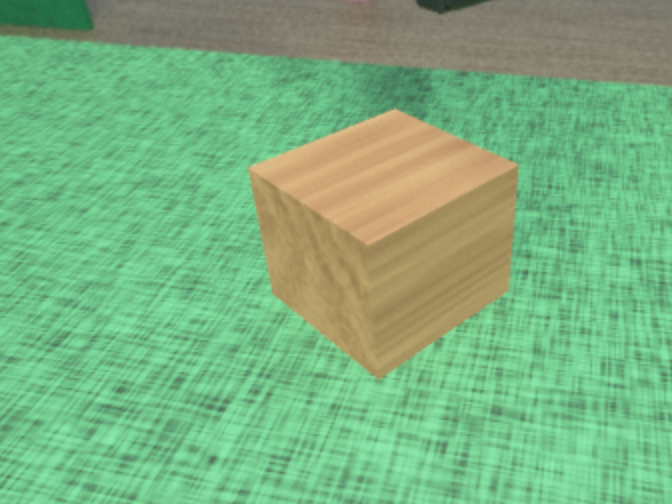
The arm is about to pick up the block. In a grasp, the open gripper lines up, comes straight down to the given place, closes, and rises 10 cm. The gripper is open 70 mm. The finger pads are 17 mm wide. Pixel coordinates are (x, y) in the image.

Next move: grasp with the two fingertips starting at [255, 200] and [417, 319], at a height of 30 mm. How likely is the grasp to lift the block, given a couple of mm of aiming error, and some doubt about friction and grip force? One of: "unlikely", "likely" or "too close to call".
likely
